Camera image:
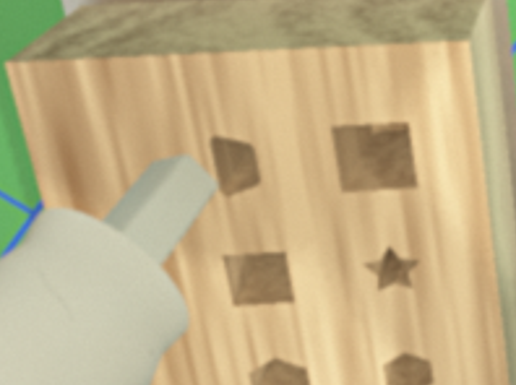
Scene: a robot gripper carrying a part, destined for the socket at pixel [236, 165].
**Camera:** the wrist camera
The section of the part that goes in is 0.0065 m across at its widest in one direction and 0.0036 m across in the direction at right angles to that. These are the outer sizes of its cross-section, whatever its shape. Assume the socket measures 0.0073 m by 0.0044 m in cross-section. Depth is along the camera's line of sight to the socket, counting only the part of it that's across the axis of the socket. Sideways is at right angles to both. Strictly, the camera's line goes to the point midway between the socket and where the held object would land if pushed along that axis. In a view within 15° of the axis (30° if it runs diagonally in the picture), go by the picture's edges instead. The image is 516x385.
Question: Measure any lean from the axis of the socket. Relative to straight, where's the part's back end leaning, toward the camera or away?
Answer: It's leaning away from the camera.
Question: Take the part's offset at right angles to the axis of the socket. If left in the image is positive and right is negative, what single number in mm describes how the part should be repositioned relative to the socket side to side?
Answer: -2.9 mm
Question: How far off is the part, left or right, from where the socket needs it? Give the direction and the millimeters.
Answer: 2.9 mm left
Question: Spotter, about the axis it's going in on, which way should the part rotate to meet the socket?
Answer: Clockwise
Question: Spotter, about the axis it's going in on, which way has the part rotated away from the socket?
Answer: Counterclockwise
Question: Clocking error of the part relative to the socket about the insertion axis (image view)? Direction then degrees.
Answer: CCW 31.6 deg
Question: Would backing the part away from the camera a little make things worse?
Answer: No
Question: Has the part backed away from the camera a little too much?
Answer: No
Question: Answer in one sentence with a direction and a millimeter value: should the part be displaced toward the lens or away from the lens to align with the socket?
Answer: It should be displaced 4.6 mm away from the lens.
